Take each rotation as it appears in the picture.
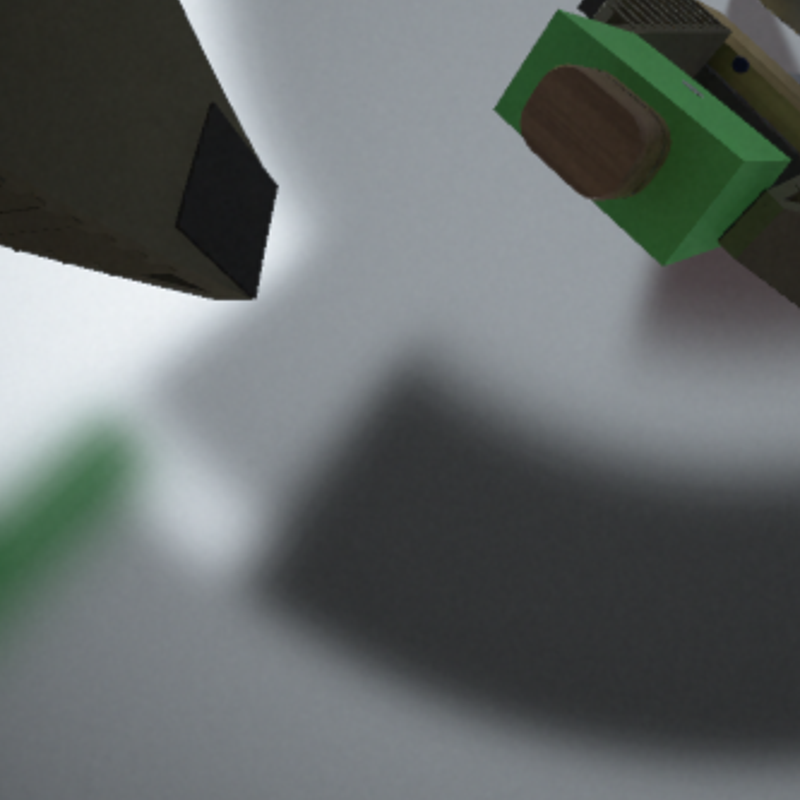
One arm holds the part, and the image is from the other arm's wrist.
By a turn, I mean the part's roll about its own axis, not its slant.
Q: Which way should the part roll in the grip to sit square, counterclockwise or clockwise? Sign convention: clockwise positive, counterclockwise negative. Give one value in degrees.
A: +5

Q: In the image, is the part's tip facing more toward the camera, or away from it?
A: toward
